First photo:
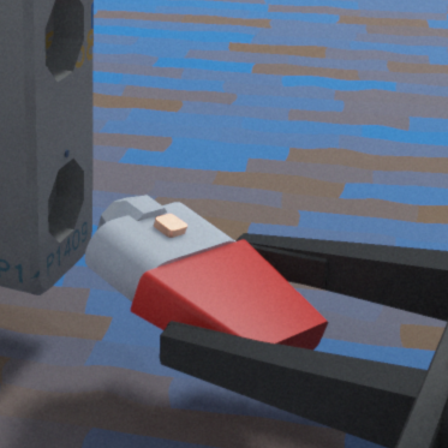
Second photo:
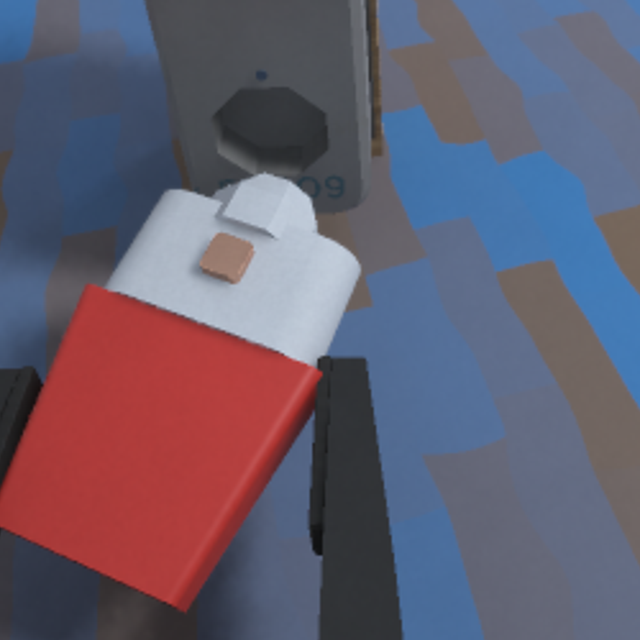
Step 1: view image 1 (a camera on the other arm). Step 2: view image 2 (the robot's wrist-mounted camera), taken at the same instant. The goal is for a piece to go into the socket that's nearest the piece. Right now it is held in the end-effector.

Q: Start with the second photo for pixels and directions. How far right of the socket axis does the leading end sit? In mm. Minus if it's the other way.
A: 3.1

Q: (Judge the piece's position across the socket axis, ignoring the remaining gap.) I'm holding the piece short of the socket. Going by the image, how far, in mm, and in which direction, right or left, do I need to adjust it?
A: 3.1 mm, left

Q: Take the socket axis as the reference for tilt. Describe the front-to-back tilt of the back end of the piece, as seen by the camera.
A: Leaning away from the camera

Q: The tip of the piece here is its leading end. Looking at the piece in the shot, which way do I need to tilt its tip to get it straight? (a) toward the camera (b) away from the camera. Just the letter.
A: b

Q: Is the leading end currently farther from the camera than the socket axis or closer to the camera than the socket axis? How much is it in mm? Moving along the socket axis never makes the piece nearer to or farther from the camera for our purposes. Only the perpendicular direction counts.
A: farther, 2.9 mm

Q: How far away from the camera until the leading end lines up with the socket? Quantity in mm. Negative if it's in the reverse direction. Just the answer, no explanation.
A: -2.9

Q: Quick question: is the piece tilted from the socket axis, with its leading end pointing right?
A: yes

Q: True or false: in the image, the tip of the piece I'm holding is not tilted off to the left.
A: True
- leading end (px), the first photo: [114, 218]
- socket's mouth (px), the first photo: [66, 200]
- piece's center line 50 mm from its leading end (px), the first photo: [258, 326]
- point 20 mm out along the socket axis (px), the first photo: [137, 215]
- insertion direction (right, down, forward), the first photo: [-0.89, -0.22, 0.39]
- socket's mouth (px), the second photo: [271, 133]
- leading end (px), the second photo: [280, 195]
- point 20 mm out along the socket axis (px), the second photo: [259, 212]
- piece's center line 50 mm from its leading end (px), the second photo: [125, 491]
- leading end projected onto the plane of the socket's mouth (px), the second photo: [286, 147]
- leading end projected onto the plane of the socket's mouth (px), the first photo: [70, 209]
